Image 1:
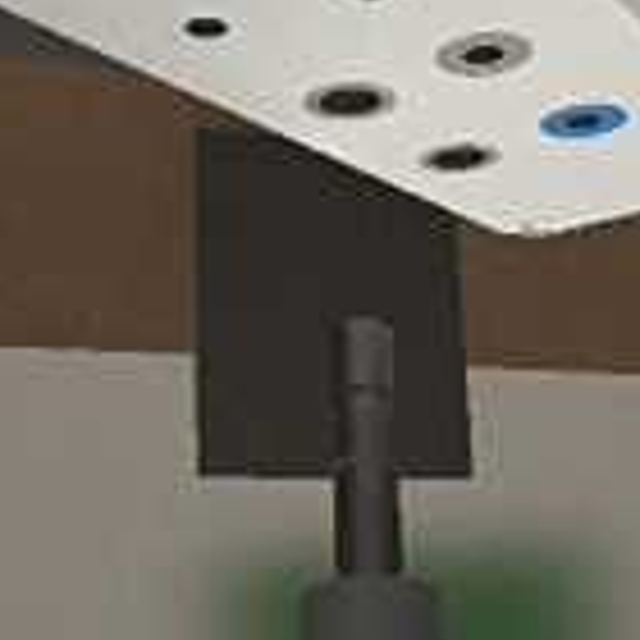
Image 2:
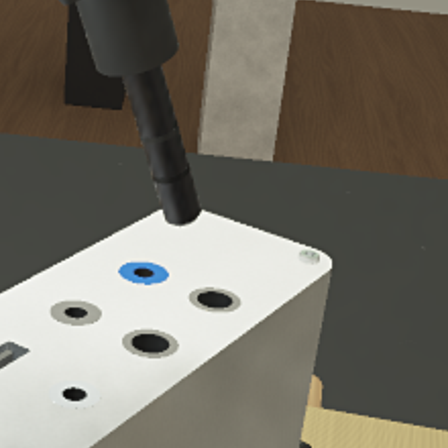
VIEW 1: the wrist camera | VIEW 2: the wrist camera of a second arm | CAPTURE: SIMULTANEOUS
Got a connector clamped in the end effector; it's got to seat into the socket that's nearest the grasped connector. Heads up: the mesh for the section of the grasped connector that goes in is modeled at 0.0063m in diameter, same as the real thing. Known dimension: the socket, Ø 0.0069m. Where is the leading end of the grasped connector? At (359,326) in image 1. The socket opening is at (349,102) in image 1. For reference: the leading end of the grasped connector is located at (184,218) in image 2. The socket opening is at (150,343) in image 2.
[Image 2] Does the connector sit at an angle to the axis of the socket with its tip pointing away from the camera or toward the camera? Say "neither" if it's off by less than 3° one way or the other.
Away
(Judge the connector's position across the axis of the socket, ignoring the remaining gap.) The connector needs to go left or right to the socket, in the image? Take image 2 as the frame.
Left
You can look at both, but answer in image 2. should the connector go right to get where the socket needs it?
no
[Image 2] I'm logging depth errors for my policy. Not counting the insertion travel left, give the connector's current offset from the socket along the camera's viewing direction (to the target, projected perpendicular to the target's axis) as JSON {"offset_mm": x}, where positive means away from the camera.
{"offset_mm": 1.6}
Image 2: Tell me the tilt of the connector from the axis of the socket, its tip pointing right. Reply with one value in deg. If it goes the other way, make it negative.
19
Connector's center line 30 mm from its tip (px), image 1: (371,603)
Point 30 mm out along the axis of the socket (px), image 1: (362,378)
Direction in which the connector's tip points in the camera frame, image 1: [-0.02, -0.80, 0.60]
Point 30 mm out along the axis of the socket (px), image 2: (165,185)
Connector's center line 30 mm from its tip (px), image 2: (137,55)
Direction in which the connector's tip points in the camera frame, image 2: [0.24, 0.76, 0.61]
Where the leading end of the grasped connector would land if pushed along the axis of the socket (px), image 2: (171,341)
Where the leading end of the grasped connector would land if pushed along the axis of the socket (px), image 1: (350,117)
